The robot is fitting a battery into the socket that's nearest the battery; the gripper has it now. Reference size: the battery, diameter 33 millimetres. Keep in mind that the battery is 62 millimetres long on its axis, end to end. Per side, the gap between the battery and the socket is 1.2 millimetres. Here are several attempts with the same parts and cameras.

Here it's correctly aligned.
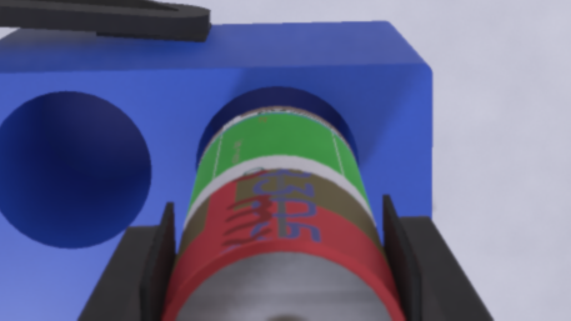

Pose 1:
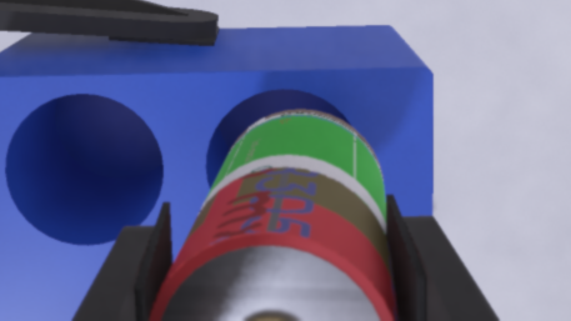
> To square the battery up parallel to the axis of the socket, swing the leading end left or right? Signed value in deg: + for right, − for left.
-6

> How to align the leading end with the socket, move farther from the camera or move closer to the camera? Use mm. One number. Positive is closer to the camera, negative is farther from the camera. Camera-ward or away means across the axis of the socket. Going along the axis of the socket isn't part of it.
-1
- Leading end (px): (302, 188)
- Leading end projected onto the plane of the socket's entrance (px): (298, 158)

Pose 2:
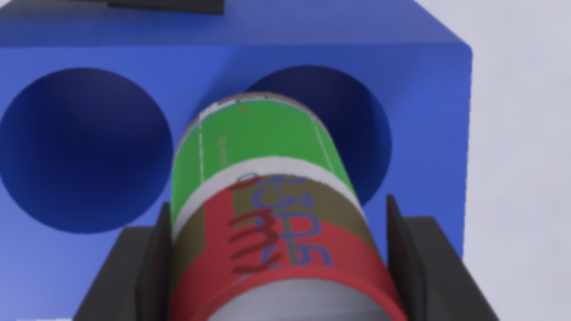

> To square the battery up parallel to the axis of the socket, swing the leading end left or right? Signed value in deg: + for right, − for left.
+3

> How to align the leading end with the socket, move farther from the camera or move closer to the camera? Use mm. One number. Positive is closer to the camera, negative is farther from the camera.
+1
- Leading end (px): (255, 168)
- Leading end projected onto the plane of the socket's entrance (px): (254, 163)

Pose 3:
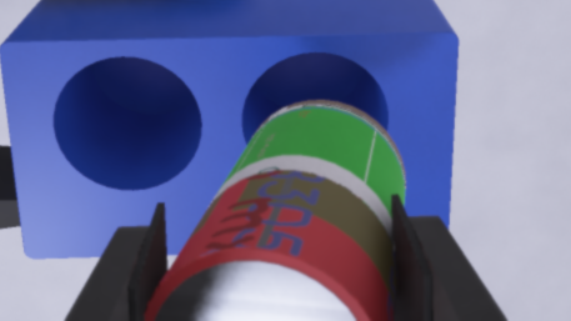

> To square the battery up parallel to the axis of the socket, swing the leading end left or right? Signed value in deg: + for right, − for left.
-11

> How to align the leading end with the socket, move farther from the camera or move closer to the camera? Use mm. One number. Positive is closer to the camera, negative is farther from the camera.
-3
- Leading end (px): (323, 178)
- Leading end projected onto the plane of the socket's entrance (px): (314, 110)

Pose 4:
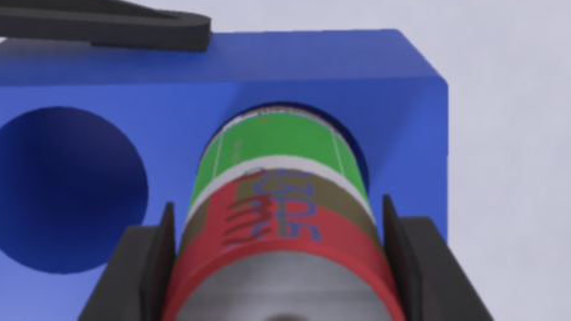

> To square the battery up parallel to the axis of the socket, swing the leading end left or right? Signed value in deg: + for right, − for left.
0

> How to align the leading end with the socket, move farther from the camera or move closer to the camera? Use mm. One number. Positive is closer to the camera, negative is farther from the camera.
0
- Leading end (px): (278, 185)
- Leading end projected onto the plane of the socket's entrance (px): (278, 185)

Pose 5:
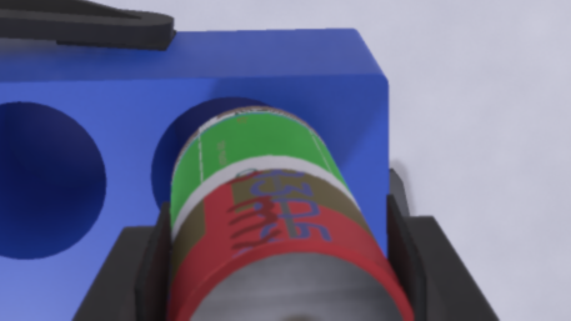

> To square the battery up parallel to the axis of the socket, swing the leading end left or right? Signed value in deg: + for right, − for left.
+6

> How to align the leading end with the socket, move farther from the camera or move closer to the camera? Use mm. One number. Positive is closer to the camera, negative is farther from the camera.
-3
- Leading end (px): (254, 185)
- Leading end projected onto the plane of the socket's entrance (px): (254, 166)

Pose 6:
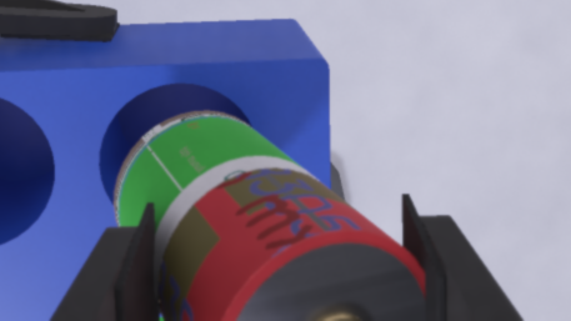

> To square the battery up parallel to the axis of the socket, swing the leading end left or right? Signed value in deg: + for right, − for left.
+16

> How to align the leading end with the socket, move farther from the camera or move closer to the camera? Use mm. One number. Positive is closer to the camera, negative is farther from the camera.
0
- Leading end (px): (196, 191)
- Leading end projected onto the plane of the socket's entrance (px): (196, 159)

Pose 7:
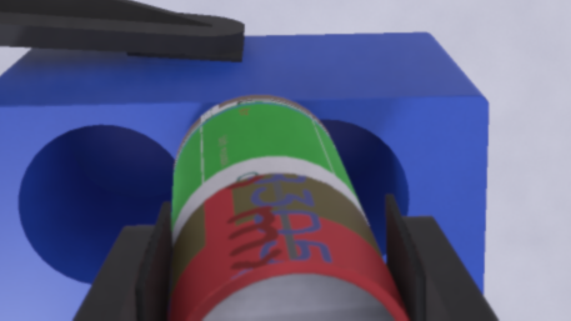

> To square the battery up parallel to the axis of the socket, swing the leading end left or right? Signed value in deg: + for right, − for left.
+5

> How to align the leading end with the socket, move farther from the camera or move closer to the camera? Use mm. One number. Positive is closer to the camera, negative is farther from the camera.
-8
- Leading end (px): (256, 171)
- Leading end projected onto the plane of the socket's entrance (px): (256, 168)
